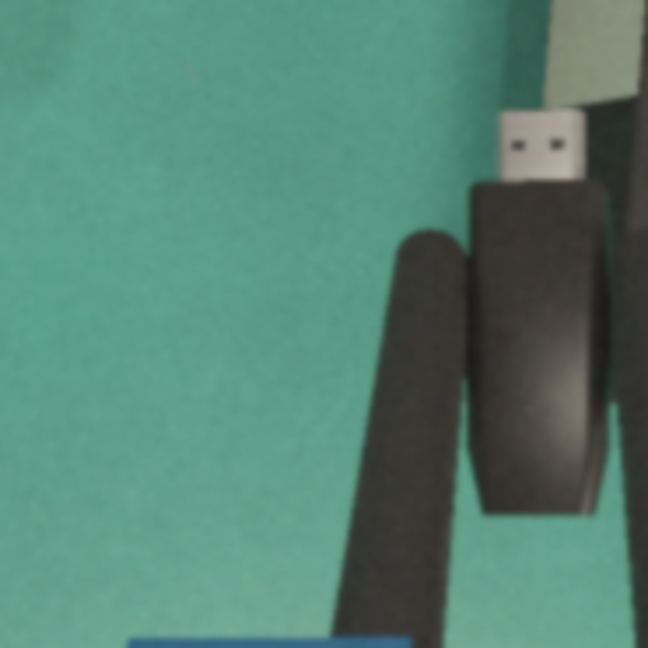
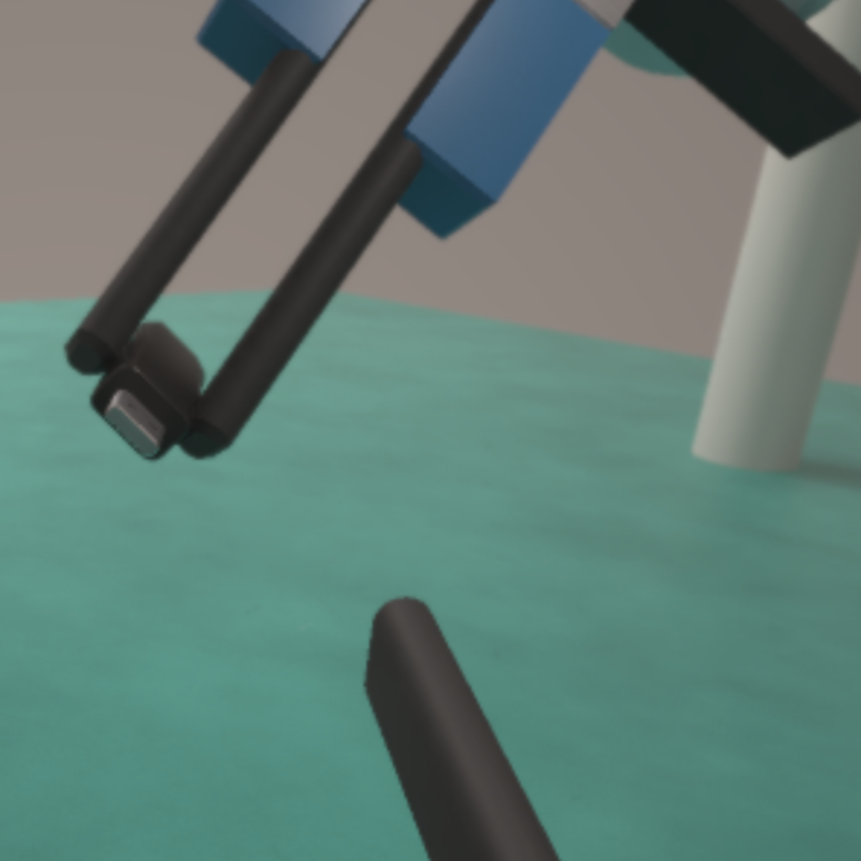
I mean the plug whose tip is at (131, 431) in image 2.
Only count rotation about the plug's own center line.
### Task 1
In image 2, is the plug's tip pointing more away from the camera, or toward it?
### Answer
Toward

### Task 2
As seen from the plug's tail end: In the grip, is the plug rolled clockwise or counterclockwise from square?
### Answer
Counterclockwise
